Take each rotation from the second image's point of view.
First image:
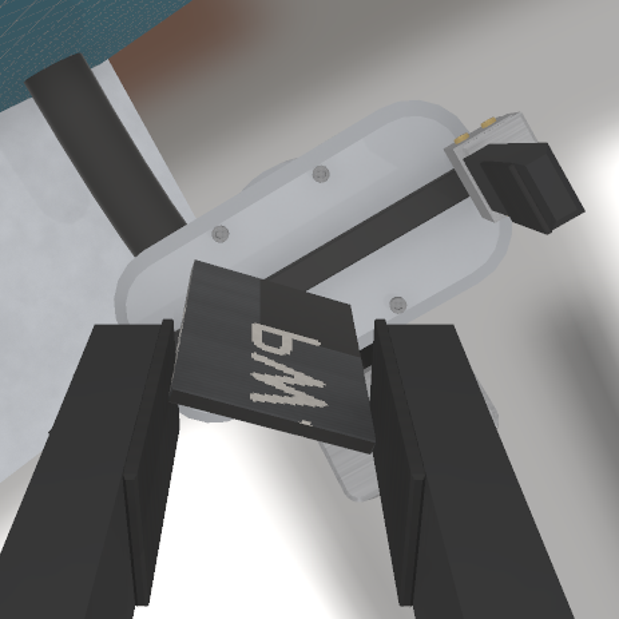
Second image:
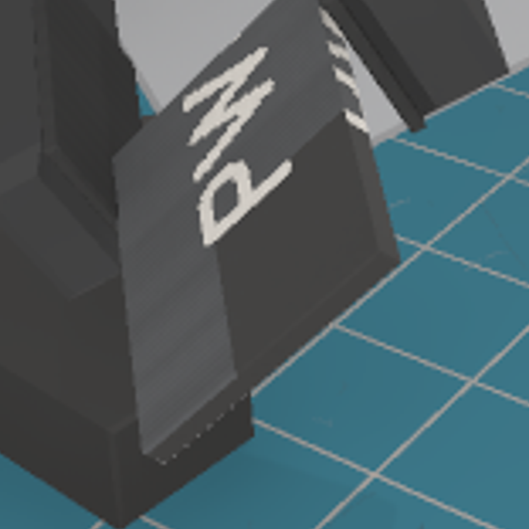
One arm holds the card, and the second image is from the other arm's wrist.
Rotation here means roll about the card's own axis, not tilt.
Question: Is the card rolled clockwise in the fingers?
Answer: no
